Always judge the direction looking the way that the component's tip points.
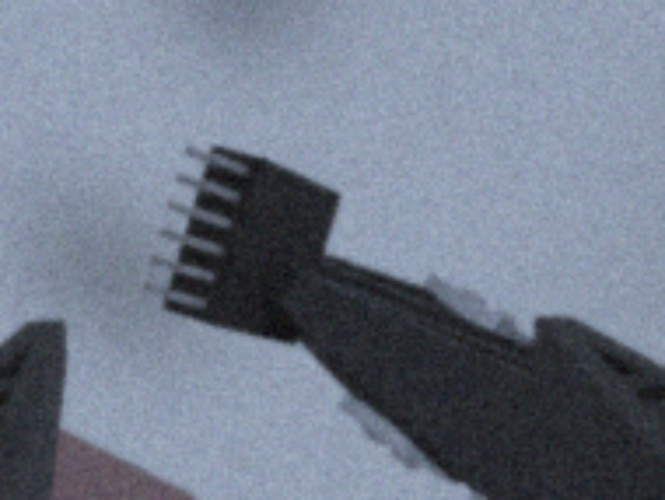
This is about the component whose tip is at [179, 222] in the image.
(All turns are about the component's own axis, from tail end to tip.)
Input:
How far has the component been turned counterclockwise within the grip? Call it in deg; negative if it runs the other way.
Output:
-16

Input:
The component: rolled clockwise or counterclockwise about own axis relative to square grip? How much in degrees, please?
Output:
16° clockwise
